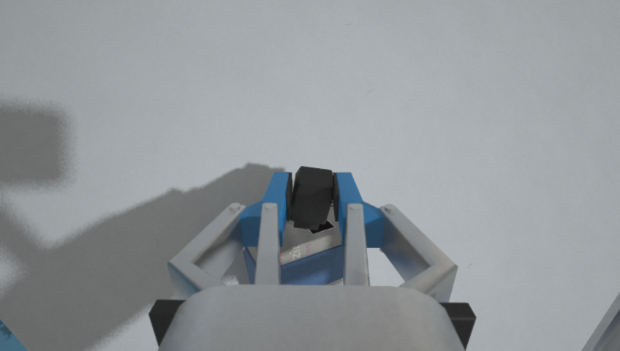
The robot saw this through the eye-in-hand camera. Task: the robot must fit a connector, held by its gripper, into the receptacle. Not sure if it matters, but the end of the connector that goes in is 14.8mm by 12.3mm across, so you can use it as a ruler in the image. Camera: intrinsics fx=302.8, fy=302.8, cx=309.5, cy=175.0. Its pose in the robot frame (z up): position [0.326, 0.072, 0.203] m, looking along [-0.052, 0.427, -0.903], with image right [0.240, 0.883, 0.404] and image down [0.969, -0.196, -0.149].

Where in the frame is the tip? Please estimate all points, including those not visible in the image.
(306, 221)
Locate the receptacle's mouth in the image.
(318, 225)
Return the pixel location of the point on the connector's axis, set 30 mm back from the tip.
(313, 187)
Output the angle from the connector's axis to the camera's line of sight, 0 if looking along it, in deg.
38.3°
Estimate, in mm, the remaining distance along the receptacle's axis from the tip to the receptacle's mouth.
6 mm
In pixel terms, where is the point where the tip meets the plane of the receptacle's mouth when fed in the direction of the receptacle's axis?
(306, 229)
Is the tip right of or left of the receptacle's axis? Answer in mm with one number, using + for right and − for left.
-8
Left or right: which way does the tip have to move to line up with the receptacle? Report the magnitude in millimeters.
right, 8 mm
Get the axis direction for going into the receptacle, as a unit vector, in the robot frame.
[0.86, 0.00, -0.52]
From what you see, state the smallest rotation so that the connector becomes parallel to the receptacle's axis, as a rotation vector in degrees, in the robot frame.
[-1, -20, -1]
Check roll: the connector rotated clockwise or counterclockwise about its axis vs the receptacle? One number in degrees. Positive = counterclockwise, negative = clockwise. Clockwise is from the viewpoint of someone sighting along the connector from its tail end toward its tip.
-28.6
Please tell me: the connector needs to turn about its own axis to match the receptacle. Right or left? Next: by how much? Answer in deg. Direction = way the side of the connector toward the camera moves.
right, 28.6°
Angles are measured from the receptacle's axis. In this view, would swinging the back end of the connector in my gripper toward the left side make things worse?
No
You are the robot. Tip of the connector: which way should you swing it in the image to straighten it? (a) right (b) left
a
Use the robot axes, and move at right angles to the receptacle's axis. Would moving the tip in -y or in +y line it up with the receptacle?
+y
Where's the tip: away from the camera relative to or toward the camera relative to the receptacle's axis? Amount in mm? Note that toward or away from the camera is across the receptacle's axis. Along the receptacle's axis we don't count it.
toward, 4 mm
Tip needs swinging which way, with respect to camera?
Toward the camera.
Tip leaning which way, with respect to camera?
Away from the camera.
